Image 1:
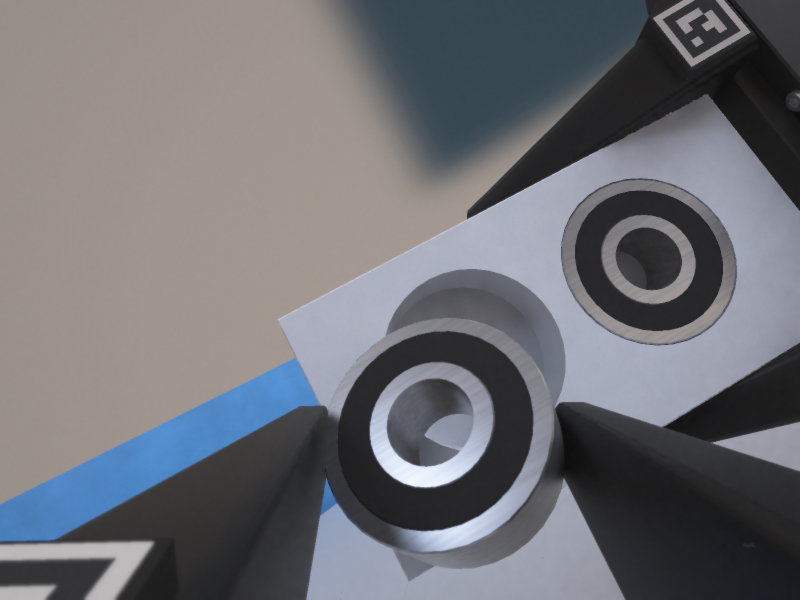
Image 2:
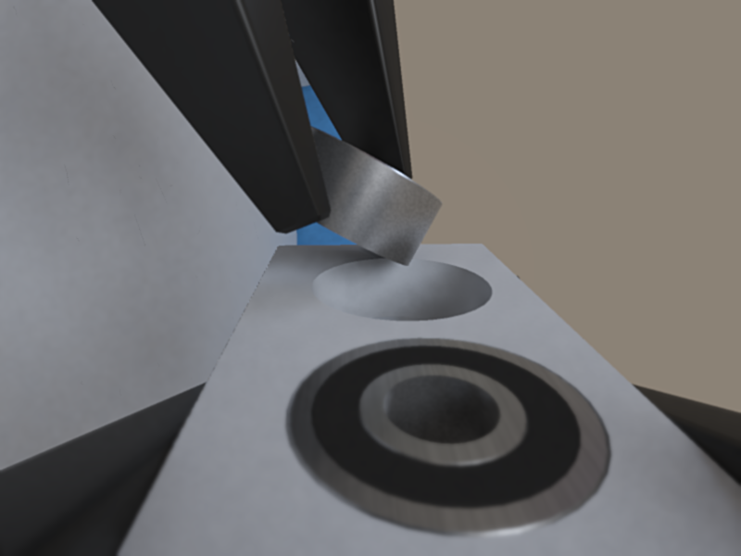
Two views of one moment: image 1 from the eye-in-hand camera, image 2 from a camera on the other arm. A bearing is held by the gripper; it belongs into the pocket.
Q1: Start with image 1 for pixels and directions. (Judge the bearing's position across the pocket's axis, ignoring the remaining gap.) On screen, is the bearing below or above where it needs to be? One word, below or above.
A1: below
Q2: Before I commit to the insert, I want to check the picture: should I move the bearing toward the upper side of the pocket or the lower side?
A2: Move it toward the upper side in the picture.
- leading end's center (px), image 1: (456, 451)
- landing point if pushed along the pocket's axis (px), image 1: (451, 448)
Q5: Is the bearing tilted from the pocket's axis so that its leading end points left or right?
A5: right
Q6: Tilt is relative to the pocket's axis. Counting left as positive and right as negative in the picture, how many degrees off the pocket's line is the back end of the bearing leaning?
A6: 21°
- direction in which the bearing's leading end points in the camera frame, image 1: [0.36, 0.54, 0.76]
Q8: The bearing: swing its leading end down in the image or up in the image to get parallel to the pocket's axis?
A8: up
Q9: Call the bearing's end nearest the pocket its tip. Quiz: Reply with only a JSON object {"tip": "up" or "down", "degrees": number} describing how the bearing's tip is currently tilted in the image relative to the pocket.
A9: {"tip": "down", "degrees": 21}
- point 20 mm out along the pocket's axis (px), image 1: (489, 343)
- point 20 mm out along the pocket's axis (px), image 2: (403, 196)
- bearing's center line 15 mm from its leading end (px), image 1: (432, 424)
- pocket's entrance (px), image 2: (401, 284)
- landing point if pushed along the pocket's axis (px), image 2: (338, 265)
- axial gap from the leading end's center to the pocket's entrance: 0.0102 m
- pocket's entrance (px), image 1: (473, 356)
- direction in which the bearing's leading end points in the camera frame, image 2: [-0.47, 0.87, 0.13]
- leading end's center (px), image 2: (337, 226)
